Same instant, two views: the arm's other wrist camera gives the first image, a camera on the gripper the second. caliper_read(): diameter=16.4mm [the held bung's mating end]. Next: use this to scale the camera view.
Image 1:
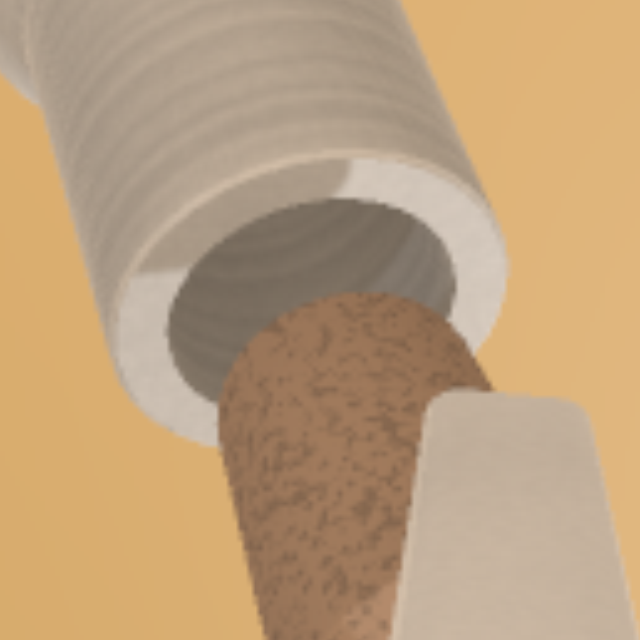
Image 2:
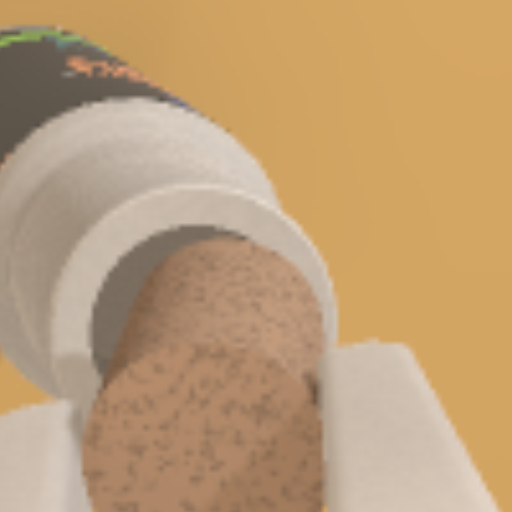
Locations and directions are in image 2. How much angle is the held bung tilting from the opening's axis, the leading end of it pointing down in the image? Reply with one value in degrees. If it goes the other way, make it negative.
-7

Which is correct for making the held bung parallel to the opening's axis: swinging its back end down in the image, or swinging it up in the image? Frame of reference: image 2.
up

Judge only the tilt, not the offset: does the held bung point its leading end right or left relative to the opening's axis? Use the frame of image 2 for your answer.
right

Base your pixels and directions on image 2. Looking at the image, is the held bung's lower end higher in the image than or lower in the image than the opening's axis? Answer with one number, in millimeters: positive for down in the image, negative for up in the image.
-1.1

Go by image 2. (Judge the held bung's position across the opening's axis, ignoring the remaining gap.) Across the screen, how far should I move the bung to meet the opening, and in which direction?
1.4 mm to the left

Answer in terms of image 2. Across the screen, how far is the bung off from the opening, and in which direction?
1.4 mm to the right

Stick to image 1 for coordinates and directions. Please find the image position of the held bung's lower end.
(350, 410)

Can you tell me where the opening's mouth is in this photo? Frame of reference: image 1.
(313, 312)

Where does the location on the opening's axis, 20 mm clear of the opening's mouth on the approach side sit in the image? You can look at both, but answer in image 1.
(404, 565)

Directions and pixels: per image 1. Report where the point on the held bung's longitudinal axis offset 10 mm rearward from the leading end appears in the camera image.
(387, 503)

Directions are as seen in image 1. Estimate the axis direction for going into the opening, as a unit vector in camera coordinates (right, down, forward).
[-0.30, -0.68, 0.67]

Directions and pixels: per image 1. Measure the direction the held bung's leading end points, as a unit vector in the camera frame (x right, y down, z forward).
[-0.26, -0.48, 0.84]

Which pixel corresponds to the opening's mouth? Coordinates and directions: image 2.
(195, 329)

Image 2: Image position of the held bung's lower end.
(226, 331)

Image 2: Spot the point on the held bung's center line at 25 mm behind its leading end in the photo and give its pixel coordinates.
(209, 445)

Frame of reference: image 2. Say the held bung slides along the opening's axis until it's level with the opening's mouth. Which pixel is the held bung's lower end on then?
(212, 316)

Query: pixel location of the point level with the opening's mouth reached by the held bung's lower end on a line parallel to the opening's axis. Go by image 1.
(322, 331)
